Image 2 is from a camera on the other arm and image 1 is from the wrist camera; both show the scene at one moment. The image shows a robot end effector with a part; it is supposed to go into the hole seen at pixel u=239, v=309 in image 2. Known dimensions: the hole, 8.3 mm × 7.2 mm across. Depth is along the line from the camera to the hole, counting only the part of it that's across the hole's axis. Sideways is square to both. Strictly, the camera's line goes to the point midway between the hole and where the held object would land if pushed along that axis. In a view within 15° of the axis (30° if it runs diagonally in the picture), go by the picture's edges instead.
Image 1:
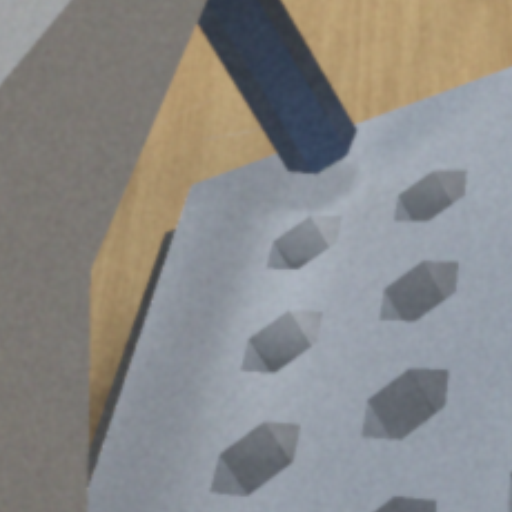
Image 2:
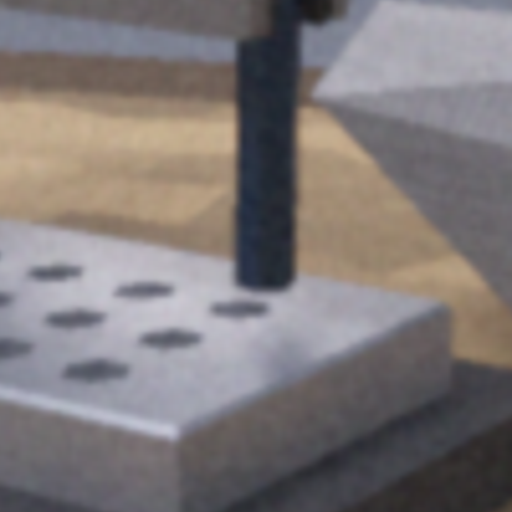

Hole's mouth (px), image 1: [304, 241]
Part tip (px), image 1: [325, 154]
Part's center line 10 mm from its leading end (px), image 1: [277, 74]
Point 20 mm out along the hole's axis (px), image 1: [205, 79]
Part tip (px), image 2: [265, 287]
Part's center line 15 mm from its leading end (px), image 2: [267, 159]
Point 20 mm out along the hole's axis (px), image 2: [237, 143]
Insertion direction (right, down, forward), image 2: [-0.04, 0.89, 0.45]
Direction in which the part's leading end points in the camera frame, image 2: [-0.06, 0.89, 0.44]
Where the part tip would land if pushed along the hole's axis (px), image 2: [265, 326]
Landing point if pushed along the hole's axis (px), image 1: [346, 190]

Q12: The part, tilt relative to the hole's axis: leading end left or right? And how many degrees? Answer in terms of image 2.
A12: 1° left

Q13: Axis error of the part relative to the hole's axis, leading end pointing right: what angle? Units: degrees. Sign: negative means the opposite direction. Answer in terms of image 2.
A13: -1

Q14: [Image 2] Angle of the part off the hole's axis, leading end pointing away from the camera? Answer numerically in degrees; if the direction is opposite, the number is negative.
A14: 0

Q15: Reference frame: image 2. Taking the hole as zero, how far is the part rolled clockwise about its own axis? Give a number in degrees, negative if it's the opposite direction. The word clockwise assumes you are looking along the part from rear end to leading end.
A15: 7

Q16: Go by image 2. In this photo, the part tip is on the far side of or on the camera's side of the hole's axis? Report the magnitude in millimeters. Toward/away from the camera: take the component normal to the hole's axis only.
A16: 6.6 mm to the camera's side

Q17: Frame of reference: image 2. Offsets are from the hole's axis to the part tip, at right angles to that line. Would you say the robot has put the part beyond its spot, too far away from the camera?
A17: No

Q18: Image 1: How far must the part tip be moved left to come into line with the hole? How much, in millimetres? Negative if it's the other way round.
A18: 5.8

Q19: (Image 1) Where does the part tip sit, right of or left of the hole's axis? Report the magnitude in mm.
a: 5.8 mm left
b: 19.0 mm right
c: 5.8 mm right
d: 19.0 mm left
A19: c

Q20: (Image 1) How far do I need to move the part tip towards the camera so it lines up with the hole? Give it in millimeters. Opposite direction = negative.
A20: 4.5

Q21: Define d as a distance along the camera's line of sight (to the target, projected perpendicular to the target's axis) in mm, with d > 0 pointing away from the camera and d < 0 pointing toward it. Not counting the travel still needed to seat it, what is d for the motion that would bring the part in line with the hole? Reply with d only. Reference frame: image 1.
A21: -4.5
